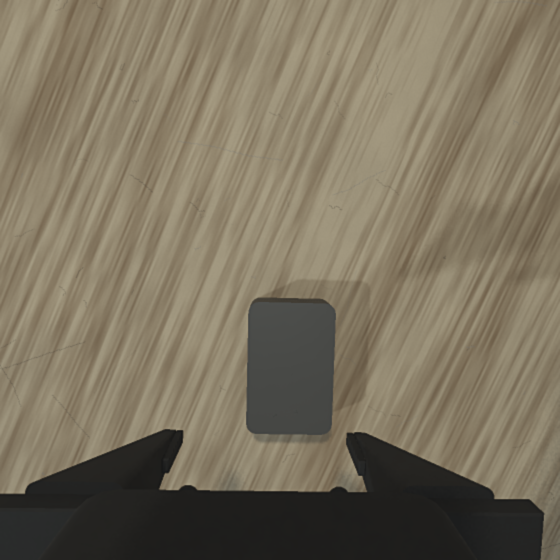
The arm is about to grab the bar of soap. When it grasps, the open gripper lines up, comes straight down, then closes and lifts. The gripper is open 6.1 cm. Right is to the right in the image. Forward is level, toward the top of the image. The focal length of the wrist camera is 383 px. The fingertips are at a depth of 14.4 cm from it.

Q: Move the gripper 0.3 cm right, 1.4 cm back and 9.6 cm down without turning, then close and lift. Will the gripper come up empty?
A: Yes
